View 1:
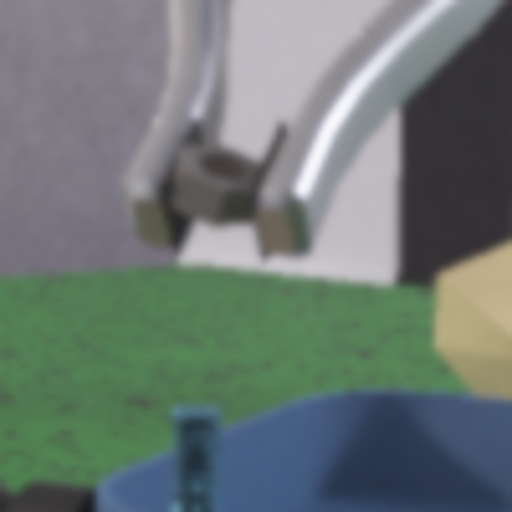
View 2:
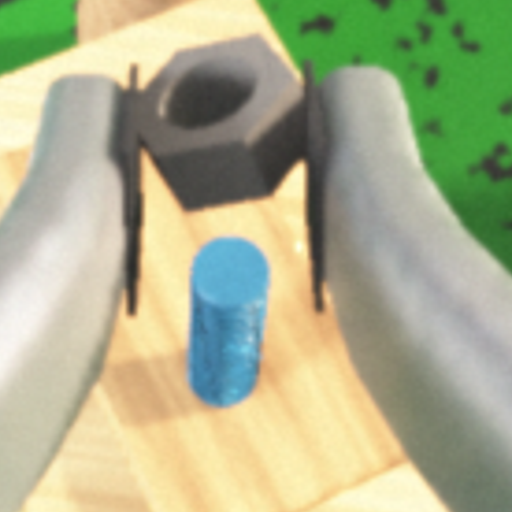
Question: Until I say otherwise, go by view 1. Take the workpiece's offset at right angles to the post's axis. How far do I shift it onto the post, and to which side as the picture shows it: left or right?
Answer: 2.2 mm to the left

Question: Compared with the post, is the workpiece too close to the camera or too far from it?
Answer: Too far

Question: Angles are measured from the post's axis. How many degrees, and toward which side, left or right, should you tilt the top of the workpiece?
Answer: 13 degrees, left

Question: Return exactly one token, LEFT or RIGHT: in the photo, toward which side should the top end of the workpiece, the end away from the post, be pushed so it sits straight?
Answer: LEFT

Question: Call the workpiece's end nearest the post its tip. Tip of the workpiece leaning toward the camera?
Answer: No
